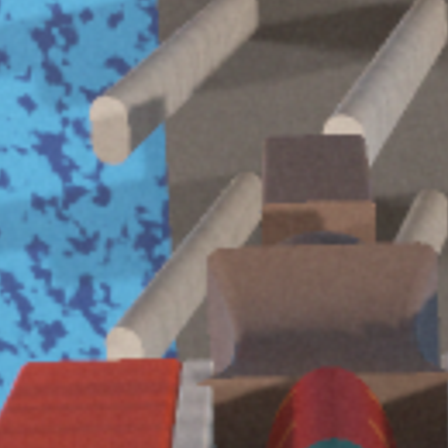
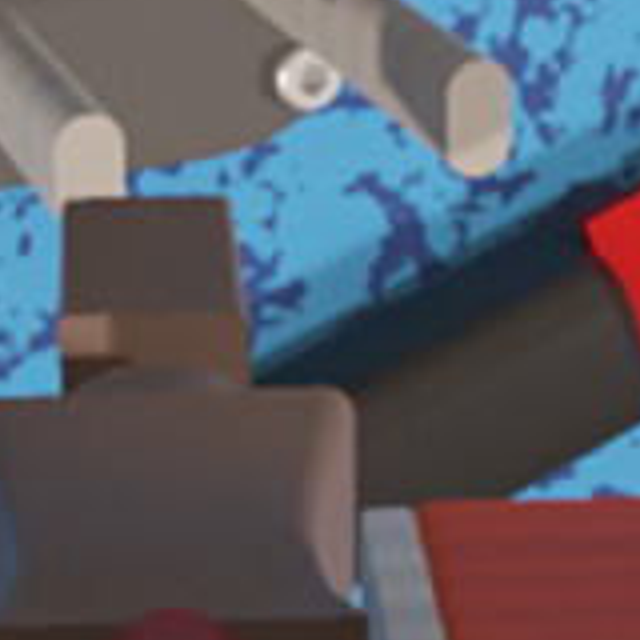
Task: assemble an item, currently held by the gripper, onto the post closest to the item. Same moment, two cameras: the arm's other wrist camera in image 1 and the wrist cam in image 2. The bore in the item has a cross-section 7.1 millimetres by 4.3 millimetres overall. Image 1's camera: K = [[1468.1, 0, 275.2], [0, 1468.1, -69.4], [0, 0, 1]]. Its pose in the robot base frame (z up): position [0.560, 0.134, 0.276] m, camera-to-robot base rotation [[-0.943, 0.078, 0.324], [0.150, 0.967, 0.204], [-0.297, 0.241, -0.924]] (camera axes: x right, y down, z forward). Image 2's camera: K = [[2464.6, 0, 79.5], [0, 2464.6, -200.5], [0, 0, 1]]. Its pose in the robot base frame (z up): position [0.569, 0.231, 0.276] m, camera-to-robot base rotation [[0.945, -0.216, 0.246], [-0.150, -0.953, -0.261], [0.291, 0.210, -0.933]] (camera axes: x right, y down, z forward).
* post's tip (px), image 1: (344, 151)
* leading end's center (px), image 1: (315, 198)
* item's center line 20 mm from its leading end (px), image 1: (323, 325)
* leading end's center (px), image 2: (148, 300)
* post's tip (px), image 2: (90, 175)
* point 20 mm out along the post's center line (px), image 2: (223, 335)
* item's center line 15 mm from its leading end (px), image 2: (157, 459)
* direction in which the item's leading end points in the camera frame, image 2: [0.00, -0.24, 0.97]
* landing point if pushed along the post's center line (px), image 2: (71, 202)
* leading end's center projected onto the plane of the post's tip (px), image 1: (355, 138)
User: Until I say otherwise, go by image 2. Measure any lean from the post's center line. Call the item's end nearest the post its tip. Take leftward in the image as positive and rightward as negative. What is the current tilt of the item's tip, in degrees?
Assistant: -17°
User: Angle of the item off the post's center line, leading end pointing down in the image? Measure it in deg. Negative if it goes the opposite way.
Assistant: -1
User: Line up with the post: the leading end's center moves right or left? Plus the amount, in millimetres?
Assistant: 1 mm right
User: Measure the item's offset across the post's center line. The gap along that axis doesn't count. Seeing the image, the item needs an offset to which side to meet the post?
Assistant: The right
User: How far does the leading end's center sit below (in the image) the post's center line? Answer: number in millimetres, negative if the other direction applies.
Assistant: 1
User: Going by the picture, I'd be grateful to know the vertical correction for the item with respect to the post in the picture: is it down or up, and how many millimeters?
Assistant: Up, 1 mm
